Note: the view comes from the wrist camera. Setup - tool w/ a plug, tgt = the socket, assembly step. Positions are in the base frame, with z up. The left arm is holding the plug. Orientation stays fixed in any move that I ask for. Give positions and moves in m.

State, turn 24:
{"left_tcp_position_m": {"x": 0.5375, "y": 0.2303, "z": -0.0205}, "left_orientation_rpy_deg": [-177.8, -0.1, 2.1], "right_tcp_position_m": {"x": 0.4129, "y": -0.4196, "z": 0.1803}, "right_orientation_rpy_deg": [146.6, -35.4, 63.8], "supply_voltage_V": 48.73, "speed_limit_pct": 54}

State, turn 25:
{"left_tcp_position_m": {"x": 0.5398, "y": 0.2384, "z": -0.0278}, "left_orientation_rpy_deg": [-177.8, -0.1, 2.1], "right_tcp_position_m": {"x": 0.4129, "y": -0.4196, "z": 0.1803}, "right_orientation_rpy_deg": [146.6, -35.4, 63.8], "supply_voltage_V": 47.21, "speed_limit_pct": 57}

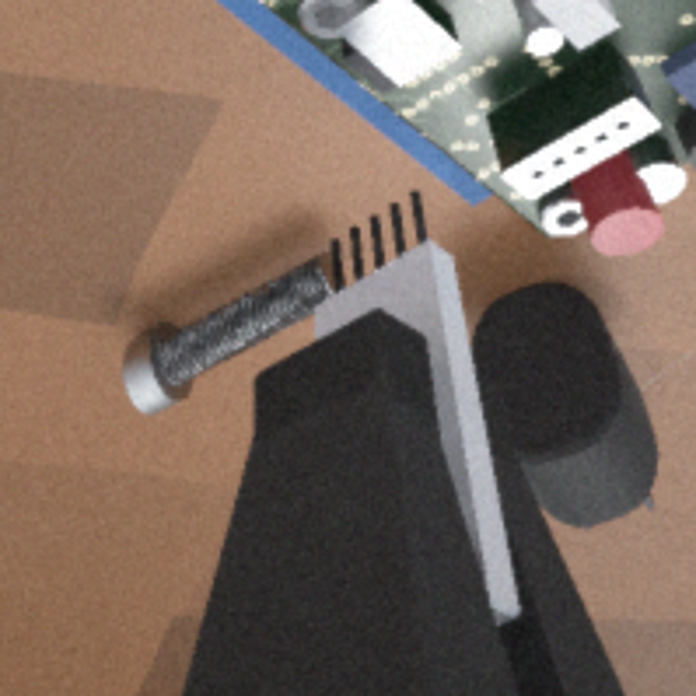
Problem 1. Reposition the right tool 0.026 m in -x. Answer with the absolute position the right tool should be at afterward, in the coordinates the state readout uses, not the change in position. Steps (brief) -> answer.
Now at {"x": 0.4129, "y": -0.4196, "z": 0.1803}
Move by {"x": -0.0260, "y": 0.0000, "z": 0.0000}
x: 0.4129 - 0.0260 = 0.3869
y: -0.4196 + 0.0000 = -0.4196
z: 0.1803 + 0.0000 = 0.1803
Answer: {"x": 0.3869, "y": -0.4196, "z": 0.1803}

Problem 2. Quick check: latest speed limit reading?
57%

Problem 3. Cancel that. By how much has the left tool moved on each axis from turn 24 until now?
{"x": 0.0023, "y": 0.0081, "z": -0.0073}
